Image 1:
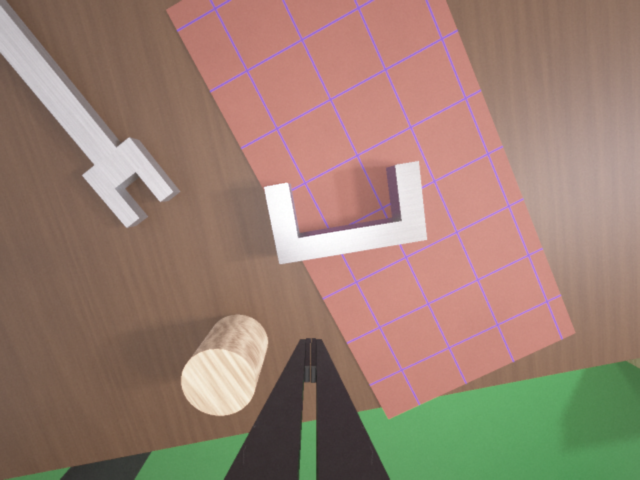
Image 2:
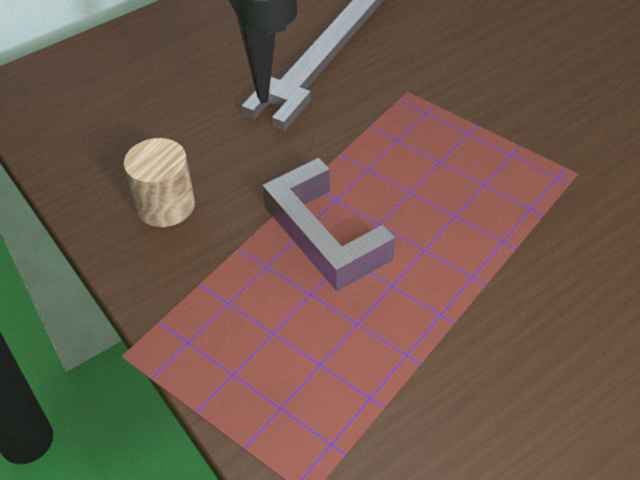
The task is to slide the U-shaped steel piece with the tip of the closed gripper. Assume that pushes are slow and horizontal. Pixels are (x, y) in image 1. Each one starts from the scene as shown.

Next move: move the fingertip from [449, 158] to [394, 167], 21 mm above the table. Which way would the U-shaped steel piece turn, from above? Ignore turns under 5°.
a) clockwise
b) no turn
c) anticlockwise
c

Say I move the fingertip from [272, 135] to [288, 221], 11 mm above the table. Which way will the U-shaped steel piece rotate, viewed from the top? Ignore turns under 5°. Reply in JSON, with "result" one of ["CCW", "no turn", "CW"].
{"result": "CCW"}

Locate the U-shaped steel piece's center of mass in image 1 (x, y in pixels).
[346, 222]

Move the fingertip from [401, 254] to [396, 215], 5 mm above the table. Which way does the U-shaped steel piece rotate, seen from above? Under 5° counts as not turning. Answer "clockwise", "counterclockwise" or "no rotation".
counterclockwise
